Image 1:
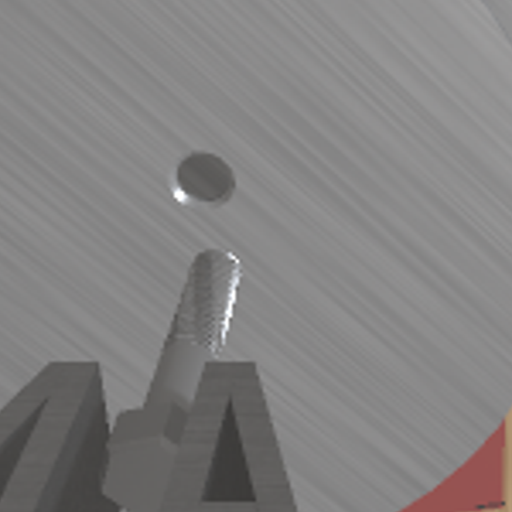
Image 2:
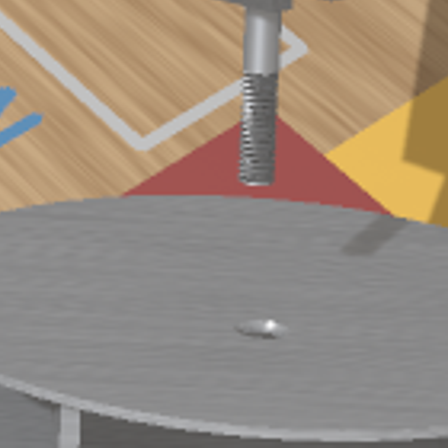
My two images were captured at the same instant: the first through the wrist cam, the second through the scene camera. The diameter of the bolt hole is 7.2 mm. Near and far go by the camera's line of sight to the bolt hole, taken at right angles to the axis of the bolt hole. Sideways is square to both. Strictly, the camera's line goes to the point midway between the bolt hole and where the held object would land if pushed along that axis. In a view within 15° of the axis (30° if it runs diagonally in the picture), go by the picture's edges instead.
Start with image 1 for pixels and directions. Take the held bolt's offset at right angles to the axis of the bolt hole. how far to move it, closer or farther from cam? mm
farther, 5.2 mm
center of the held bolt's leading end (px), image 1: (217, 269)
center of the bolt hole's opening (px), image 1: (201, 181)
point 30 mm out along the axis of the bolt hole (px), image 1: (153, 310)
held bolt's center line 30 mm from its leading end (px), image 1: (162, 442)
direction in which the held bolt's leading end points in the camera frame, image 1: [0.00, -0.44, 0.90]
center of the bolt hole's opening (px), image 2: (261, 329)
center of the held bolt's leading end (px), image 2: (256, 181)
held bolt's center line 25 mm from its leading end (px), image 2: (262, 25)
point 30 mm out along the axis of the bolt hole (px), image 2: (269, 145)
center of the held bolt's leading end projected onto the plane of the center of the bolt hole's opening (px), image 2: (249, 342)
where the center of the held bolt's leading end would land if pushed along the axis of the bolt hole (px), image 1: (251, 161)
